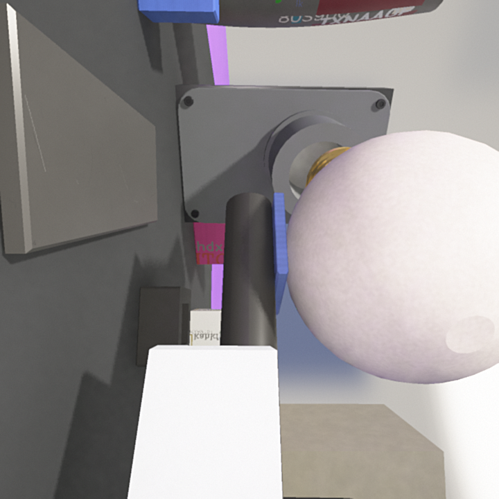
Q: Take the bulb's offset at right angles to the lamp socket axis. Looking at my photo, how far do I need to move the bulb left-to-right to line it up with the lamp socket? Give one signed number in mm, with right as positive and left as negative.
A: -2.7 mm
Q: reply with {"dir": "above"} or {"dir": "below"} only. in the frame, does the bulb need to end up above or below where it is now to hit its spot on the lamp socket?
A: {"dir": "below"}
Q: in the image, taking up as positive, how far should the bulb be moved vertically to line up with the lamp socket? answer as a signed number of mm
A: -2.8 mm
